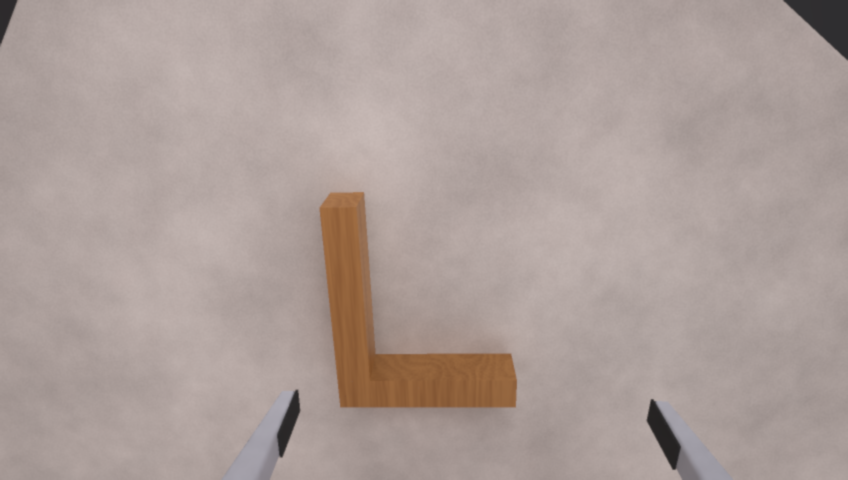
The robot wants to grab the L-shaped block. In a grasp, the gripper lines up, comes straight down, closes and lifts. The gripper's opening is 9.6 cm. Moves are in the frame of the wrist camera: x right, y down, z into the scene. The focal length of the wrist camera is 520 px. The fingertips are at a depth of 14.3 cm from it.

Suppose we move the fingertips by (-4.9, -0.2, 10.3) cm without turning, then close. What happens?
It's held firmly, and lifts cleanly.

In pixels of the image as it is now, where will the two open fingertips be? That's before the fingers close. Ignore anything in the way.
(249, 329) and (451, 333)

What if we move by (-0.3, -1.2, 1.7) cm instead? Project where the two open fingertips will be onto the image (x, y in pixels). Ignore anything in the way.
(301, 343) and (612, 351)

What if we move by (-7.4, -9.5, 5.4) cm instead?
(139, 106) and (390, 109)

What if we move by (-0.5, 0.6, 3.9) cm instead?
(312, 383) and (586, 391)

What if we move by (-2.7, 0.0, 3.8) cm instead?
(247, 367) and (522, 374)

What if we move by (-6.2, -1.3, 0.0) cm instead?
(78, 352) and (423, 361)

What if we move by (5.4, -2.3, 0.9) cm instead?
(488, 312) and (821, 320)
